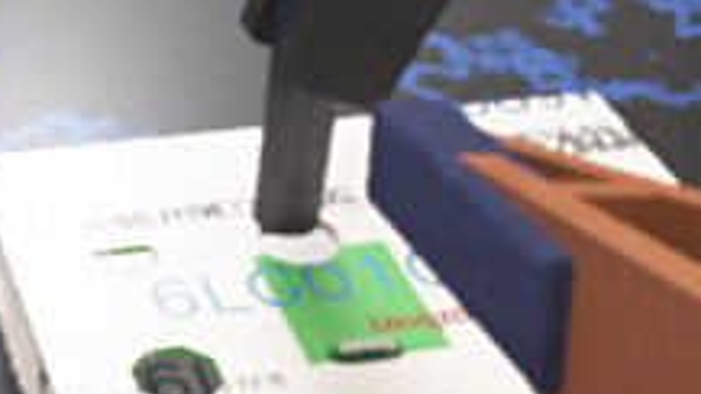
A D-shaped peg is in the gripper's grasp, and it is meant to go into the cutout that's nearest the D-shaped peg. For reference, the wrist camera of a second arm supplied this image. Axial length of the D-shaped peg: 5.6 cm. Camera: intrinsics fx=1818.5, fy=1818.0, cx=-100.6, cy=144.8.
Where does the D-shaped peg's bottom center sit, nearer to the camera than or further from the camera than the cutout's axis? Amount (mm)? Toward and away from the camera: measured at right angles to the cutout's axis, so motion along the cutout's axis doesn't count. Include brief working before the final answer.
Bottom at (285, 215), cutout at (299, 238)
Gap along the axis ≈ 0.4 mm
Pushed straight in, it lands at (285, 218)
Its miss has a component of 18.5 px further from the camera
Scale that way ≈ 3.64 px/mm
Offset = 18.5 / 3.64 = 5.1 mm
=> further, 5.1 mm

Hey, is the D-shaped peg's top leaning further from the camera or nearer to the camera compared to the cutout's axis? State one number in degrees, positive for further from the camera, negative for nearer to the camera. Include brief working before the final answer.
Bottom at (285, 215)
20 mm back along its center line: (300, 113)
If it were straight, that would be at (298, 110)
The difference has a component of 3.2 px nearer to the camera
At about 3.42 px/mm, that's 3.2 / 3.42 = 0.9 mm
Its top leans asin(0.9 / 20) = 3° that way, so its bottom points further from the camera
=> -3

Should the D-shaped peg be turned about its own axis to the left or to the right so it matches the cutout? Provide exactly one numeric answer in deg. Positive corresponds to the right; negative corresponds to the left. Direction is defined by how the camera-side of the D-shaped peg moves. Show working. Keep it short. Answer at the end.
Across its bottom, its midline runs from (252, 219) to (319, 212)
Matched to the cutout, that would run from (252, 219) to (318, 212)
So it's rolled about 1° to the left
=> +1

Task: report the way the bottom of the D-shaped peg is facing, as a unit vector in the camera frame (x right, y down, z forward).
[0.02, 0.81, 0.59]

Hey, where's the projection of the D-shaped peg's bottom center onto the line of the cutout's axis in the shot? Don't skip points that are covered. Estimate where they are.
(299, 236)
